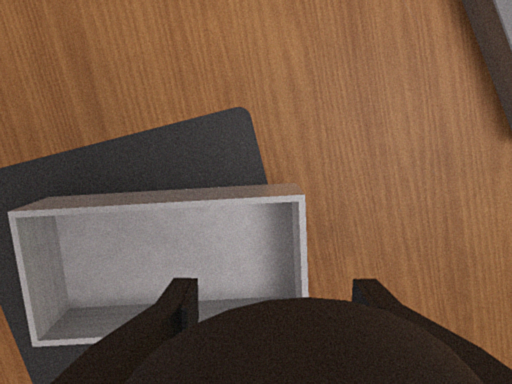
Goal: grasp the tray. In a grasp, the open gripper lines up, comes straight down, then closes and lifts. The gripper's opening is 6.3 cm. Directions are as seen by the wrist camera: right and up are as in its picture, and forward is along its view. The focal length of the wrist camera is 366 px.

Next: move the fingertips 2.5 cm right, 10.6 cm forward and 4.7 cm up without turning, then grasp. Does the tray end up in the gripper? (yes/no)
no
